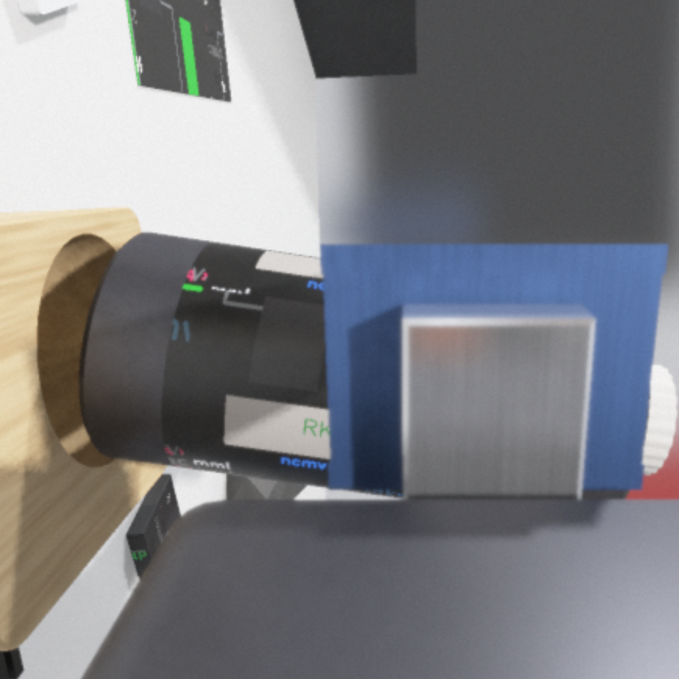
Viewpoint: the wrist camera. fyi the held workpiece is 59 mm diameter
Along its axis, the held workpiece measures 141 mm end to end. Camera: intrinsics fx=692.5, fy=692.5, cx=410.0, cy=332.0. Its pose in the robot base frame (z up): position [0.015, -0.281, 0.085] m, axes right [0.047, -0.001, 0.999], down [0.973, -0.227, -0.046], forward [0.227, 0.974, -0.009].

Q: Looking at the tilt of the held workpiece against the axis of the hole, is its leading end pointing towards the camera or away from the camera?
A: Towards

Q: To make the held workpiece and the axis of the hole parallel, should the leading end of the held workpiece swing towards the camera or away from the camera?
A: Away
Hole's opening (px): [100, 350]
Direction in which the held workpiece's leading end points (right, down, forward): [-0.99, -0.15, -0.04]
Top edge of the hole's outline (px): [94, 234]

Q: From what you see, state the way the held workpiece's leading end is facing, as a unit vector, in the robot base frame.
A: [-0.20, 0.00, -0.98]

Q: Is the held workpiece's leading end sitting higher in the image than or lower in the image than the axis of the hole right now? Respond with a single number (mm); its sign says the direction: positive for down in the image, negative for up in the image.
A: -2

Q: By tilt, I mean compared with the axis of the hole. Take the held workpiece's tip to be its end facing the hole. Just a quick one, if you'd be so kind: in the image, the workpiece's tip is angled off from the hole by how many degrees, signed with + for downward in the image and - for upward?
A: -11.1°

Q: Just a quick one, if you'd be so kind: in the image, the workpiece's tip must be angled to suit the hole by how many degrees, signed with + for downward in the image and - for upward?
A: +11.1°

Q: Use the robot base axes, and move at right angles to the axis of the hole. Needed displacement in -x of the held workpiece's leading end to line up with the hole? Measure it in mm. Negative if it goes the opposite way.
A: -1
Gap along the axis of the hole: 7 mm
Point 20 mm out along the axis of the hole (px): [176, 346]
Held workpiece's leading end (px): [127, 342]
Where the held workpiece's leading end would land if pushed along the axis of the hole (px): [102, 344]

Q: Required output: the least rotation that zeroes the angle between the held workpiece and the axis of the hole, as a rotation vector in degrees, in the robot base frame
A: [0, -11, 0]

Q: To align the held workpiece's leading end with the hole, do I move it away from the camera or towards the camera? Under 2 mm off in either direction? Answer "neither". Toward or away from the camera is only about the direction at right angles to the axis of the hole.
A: neither
